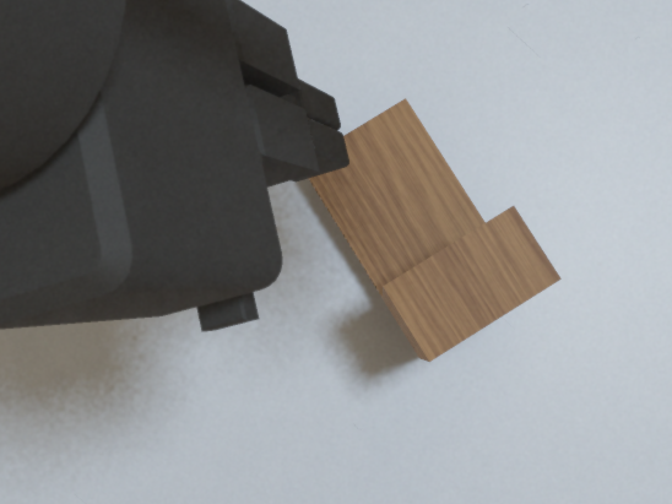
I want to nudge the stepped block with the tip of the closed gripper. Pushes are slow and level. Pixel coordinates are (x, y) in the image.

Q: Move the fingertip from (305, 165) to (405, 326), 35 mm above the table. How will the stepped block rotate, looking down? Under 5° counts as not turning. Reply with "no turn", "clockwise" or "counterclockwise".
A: counterclockwise
